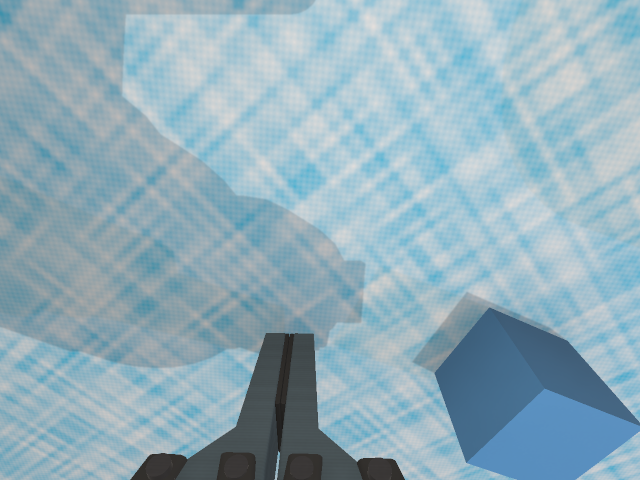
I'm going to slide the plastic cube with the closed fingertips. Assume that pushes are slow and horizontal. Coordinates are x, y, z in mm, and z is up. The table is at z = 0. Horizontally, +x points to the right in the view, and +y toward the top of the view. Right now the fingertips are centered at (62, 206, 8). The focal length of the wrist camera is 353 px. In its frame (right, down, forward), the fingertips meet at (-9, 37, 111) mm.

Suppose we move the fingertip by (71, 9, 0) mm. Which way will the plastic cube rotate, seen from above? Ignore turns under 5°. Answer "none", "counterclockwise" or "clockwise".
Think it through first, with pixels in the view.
The push goes from (290, 356) to (525, 335).
In the view, it goes mostly right.
The center of mass is at (521, 395). Projected to the push's height, it's at (510, 376).
The push's line passes above the center of mass.
Pushing right, above the center of mass, turns it clockwise.
Answer: clockwise
